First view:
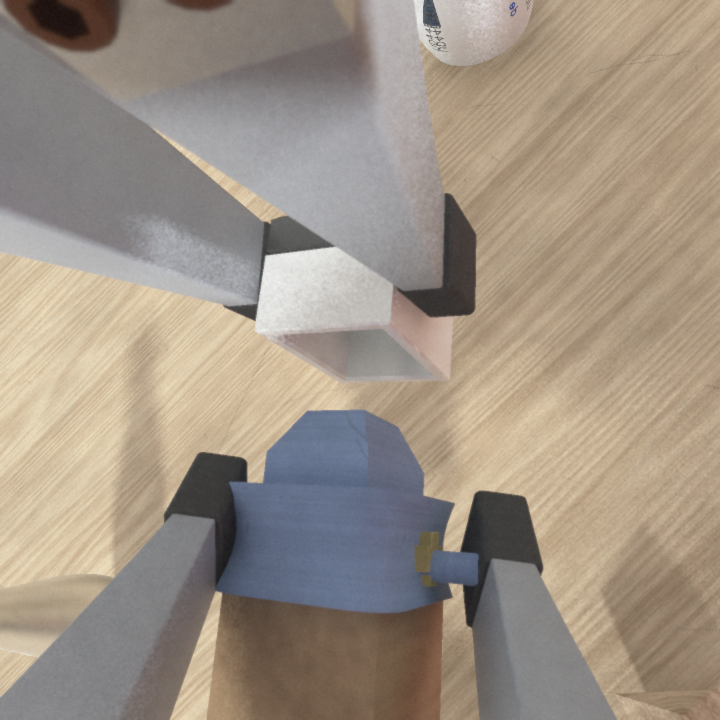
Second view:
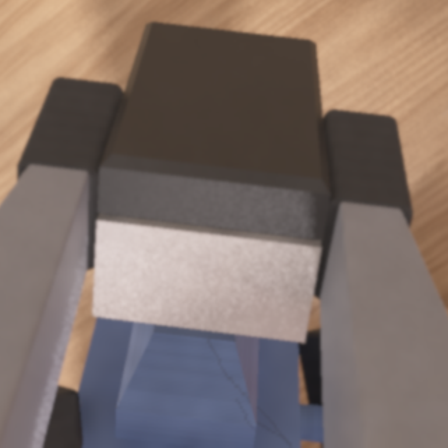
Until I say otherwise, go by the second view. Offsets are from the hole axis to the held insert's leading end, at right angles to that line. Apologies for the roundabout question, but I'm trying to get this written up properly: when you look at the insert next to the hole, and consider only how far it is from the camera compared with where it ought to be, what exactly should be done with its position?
Move it closer to the camera
